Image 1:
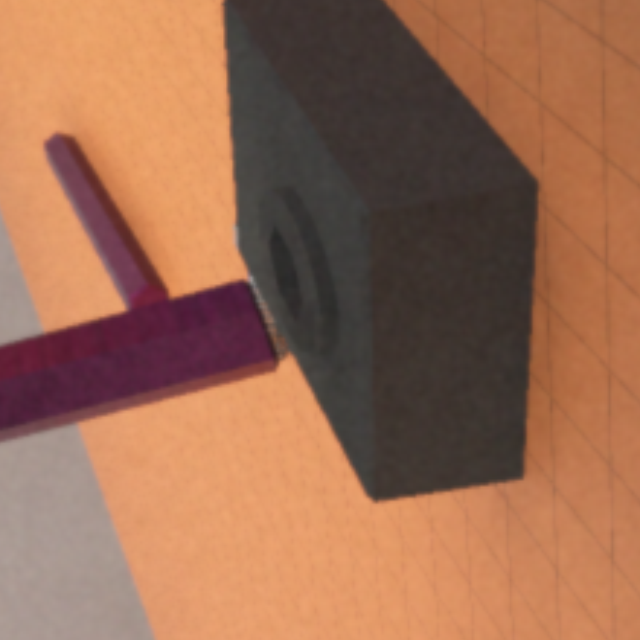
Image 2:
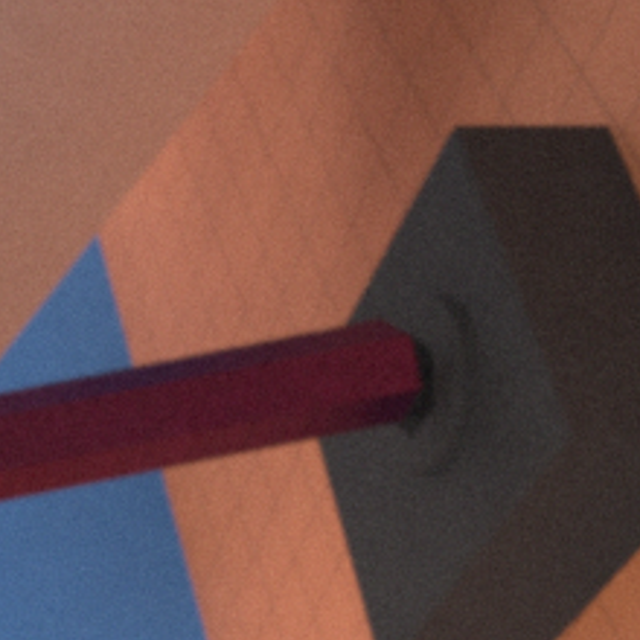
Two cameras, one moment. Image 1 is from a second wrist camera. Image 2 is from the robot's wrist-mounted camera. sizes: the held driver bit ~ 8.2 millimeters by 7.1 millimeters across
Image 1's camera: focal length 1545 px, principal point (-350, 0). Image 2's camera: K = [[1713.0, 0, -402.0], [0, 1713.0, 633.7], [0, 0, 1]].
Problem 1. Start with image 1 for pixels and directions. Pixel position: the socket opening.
(285, 273)
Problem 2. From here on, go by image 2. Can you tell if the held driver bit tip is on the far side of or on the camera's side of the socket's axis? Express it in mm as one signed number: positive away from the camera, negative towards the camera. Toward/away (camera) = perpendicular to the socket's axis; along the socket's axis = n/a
-3.9
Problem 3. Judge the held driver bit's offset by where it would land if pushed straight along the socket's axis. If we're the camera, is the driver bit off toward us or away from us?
toward us
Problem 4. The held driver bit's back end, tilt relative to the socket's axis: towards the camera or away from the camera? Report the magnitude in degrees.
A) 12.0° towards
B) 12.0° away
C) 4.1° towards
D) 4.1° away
C
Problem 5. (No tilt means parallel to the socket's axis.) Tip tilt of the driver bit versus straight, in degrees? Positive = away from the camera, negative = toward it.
+4.1°
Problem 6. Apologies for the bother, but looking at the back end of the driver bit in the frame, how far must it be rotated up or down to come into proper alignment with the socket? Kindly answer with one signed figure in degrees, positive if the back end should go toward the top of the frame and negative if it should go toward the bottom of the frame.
+10.8°
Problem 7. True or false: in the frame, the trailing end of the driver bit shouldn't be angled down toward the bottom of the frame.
True
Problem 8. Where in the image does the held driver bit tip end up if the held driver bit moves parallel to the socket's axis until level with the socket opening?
(437, 368)
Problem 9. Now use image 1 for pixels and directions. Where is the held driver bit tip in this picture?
(265, 323)
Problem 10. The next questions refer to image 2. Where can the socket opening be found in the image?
(411, 386)
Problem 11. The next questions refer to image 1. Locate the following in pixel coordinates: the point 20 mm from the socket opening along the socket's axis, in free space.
(49, 315)
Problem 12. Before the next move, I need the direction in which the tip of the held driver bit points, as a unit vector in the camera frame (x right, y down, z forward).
[0.91, -0.32, -0.26]
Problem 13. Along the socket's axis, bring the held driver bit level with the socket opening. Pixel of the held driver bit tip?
(302, 316)
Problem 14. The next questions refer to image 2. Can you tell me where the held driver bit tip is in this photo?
(397, 368)
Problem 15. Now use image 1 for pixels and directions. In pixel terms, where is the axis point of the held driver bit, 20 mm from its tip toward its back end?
(32, 385)
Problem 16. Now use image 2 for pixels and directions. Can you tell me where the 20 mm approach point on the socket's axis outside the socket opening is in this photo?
(159, 386)
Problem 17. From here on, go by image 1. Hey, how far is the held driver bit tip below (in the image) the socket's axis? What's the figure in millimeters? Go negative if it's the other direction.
+3.7
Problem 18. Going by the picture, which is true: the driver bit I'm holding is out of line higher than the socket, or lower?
lower
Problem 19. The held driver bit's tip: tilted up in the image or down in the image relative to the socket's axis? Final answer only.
Up
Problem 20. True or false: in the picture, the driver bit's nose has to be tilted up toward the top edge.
False
